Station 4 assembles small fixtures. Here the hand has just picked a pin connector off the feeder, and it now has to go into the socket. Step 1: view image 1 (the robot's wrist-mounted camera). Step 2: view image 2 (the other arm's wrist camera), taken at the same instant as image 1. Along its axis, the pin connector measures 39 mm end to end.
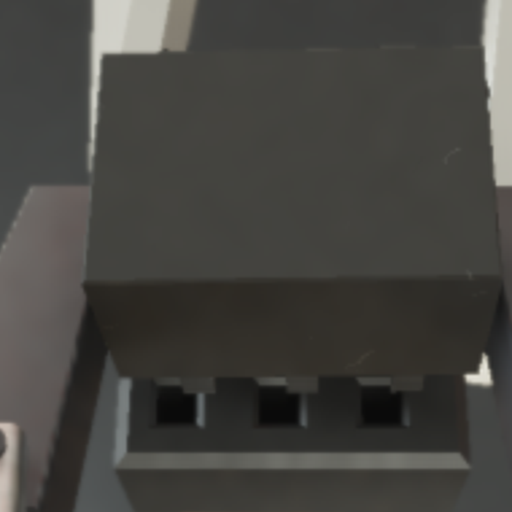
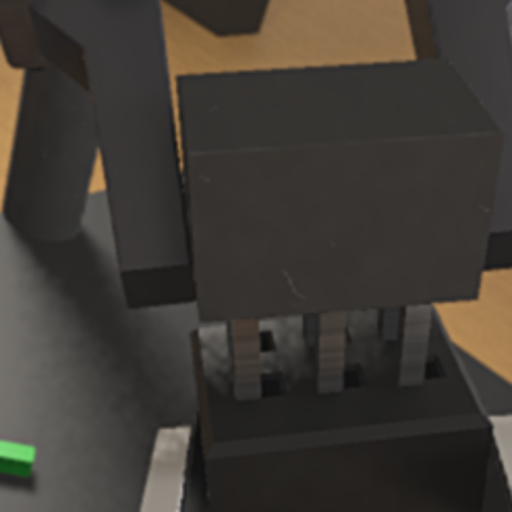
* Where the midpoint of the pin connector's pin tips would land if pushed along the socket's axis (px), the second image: (321, 366)
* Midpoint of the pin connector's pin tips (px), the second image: (321, 361)
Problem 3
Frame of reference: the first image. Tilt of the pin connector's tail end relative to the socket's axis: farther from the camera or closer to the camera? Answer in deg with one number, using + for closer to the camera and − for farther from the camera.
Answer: -2
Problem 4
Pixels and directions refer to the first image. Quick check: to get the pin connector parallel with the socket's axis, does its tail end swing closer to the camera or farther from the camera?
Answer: Closer
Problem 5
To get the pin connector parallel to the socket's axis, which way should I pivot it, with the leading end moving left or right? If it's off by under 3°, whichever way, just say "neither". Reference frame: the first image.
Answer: neither
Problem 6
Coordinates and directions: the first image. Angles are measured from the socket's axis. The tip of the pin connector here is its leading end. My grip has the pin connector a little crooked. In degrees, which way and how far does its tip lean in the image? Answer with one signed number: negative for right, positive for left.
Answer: -2°
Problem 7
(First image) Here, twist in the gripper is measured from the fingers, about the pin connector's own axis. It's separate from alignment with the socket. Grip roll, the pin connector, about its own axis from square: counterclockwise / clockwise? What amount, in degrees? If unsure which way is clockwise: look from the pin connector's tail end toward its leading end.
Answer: 0°
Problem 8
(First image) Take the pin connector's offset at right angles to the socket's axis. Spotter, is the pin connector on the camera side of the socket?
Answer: No
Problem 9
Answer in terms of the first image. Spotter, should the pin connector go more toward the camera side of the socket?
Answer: Yes
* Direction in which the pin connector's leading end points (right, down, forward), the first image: [0.03, 0.45, 0.89]
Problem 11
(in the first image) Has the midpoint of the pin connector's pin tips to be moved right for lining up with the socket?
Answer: No
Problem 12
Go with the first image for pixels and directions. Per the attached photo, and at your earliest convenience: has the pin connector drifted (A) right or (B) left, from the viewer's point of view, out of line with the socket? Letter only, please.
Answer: A
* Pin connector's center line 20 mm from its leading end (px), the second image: (325, 240)
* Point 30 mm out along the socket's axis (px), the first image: (276, 242)
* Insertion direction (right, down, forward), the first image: [0.00, 0.42, 0.91]
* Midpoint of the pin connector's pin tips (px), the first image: (302, 331)
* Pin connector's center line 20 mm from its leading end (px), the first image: (297, 253)
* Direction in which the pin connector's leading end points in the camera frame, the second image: [0.02, 0.72, 0.69]
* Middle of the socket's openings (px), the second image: (336, 354)
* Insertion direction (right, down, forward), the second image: [0.05, 0.74, 0.67]
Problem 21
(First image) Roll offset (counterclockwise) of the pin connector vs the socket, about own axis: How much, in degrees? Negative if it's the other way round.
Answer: 0
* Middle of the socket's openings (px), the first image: (279, 354)
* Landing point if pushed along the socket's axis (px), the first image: (302, 333)
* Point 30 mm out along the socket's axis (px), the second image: (336, 164)
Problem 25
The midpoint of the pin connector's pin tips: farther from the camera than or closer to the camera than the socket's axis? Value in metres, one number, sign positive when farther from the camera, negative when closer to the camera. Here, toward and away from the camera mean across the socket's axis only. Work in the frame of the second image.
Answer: -0.0030
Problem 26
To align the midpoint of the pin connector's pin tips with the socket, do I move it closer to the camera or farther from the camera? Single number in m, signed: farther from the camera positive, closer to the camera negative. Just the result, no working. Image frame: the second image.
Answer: 0.0030
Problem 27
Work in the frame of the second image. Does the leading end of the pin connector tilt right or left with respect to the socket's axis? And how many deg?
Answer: 2° left
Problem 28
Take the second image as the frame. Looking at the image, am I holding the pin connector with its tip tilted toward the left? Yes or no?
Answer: Yes
